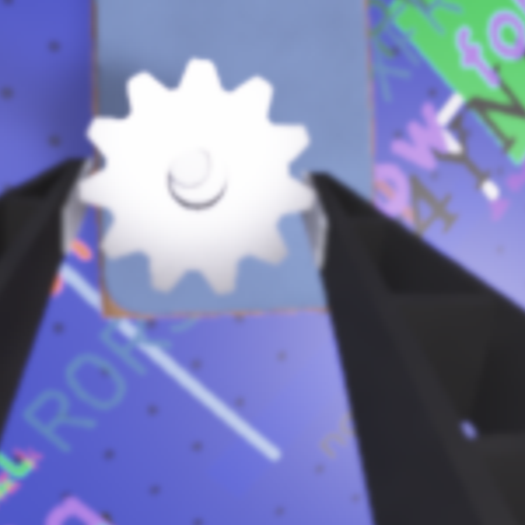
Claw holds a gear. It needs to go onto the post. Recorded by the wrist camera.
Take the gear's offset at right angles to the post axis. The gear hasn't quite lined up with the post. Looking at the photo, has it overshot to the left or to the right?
It has overshot to the right.
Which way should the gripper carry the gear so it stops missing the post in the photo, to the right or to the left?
It should carry it to the left.
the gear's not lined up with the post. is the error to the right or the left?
to the right
